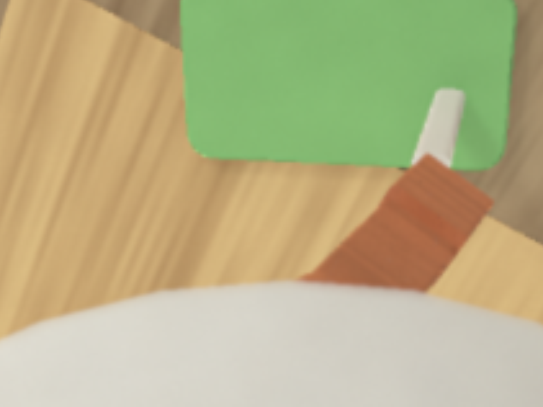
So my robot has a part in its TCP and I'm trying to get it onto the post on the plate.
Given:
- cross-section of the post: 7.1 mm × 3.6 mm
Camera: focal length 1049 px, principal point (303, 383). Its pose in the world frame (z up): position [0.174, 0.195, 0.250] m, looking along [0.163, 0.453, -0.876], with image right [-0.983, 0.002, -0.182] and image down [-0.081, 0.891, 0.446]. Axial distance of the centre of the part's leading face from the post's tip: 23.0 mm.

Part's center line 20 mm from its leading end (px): (408, 241)
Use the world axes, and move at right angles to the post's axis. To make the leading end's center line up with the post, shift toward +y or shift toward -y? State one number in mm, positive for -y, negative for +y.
-0.3
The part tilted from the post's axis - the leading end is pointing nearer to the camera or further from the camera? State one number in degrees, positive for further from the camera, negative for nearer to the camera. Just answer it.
-3.1
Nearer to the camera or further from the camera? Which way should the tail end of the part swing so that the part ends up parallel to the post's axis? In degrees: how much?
3.1 degrees nearer
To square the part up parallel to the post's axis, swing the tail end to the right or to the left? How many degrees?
10.5 degrees right
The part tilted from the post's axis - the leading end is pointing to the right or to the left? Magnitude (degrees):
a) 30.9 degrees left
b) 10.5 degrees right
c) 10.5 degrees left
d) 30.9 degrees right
b
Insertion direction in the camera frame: [0.18, -0.45, 0.88]
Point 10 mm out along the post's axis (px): (426, 179)
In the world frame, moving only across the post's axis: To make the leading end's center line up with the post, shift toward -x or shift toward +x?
+x
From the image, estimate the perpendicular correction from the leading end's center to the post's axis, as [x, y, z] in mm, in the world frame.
[3.7, 0.3, 0.0]
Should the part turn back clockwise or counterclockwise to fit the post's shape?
counterclockwise
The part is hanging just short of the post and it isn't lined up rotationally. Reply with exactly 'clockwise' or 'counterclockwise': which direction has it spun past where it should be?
clockwise
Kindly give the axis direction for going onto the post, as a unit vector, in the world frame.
[0.00, 0.00, -1.00]
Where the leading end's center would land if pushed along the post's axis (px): (452, 163)
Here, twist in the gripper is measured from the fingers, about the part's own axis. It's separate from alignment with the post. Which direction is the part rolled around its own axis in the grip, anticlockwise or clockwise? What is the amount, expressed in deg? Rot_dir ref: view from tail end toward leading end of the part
30.2 degrees clockwise
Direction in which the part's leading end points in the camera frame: [0.36, -0.44, 0.82]
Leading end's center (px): (443, 200)
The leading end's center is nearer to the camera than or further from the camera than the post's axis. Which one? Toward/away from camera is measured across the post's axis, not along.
Nearer
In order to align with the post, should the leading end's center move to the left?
Yes
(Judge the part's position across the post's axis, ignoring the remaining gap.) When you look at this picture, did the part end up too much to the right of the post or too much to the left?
right
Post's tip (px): (431, 164)
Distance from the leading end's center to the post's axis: 3.7 mm
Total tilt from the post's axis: 10.9 degrees
